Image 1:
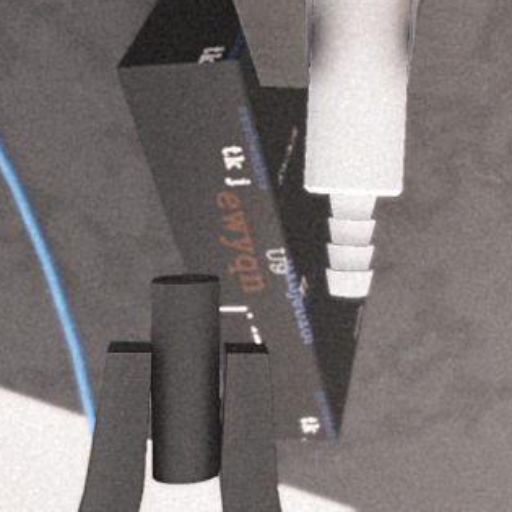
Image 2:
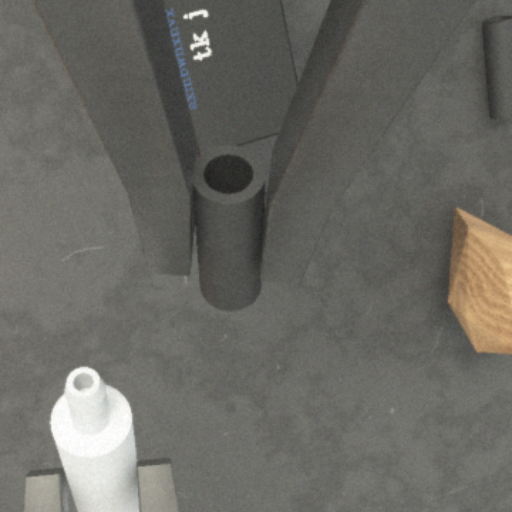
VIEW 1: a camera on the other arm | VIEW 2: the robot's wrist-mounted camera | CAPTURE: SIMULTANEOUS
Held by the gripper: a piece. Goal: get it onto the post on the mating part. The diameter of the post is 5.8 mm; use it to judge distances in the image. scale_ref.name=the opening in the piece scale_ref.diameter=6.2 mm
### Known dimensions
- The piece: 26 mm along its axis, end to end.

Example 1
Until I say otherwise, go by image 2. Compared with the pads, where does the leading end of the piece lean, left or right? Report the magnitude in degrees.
right, 3°

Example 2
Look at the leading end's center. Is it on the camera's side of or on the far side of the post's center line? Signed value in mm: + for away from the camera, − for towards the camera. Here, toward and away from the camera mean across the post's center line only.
+14.2

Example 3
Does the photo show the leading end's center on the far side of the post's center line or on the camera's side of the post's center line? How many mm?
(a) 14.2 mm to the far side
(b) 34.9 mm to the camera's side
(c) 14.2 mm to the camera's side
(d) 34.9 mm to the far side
a

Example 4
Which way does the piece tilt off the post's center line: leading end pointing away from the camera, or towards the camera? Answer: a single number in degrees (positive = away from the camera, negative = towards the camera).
-1

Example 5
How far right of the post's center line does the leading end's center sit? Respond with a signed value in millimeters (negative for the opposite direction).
+21.5

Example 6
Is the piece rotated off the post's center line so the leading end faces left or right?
right

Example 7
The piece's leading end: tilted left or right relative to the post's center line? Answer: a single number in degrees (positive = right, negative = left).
+3
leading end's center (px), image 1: (185,277)
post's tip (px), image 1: (348,294)
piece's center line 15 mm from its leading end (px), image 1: (185,390)
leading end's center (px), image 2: (230,285)
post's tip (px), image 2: (83,382)
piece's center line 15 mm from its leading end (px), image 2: (229,226)
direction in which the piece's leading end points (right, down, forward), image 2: [-0.01, 0.51, 0.86]
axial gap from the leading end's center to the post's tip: 0.4 mm
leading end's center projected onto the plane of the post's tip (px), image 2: (230,286)
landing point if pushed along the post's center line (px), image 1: (185,274)

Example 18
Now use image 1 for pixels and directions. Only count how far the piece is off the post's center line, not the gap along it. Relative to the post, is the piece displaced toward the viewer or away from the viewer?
Away from the viewer
